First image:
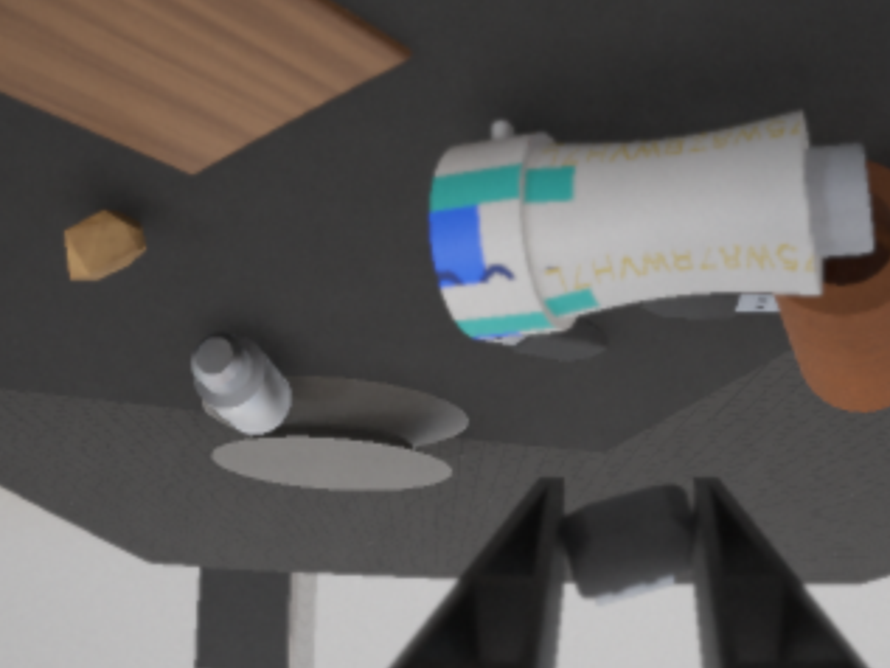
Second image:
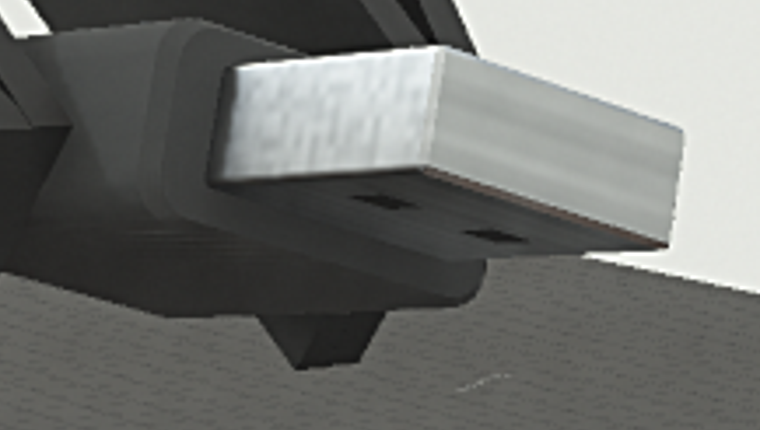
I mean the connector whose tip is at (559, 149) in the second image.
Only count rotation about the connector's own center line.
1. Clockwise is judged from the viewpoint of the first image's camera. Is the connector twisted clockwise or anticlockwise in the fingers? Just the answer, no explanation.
anticlockwise
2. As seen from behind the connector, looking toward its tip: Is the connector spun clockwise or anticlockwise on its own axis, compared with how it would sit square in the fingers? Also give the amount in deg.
anticlockwise, 16.3°
